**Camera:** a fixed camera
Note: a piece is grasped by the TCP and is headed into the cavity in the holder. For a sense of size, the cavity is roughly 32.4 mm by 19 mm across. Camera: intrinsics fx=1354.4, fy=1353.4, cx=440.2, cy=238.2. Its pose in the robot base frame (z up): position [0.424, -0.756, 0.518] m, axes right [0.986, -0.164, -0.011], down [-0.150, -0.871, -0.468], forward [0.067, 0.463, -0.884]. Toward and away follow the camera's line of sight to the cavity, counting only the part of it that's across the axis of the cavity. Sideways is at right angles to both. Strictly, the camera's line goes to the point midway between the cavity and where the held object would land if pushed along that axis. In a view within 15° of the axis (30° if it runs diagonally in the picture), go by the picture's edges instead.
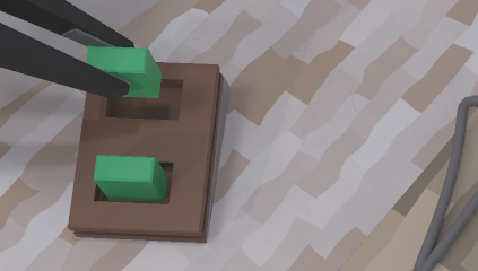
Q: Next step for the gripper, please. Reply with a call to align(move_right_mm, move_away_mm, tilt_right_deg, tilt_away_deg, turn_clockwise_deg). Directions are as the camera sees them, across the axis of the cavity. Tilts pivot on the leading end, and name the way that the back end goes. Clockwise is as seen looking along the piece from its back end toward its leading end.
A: align(1.8, 2.1, 0, 0, 0)
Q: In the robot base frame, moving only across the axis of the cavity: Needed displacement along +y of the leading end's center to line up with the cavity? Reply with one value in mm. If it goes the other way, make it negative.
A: +2.6
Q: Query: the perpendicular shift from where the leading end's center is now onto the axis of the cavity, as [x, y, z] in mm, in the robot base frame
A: [0.9, 2.6, 0.5]
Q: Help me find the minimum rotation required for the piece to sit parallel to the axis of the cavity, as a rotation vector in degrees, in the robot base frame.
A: [0, 0, 0]
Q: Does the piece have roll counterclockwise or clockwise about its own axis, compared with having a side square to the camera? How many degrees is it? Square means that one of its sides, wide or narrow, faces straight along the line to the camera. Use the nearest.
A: 35° clockwise
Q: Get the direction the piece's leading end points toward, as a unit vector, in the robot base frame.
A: [0.04, 0.18, -0.98]
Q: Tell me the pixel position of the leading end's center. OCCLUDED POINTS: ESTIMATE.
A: (131, 85)
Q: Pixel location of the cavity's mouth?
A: (144, 98)
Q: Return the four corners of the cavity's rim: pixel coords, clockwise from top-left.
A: (110, 77), (183, 79), (178, 120), (104, 117)
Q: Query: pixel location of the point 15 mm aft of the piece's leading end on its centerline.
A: (123, 70)
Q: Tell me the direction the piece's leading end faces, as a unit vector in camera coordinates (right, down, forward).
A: [0.02, 0.29, 0.96]
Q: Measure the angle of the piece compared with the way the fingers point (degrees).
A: 38
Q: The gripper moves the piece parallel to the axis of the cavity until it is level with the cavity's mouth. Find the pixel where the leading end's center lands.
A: (142, 104)
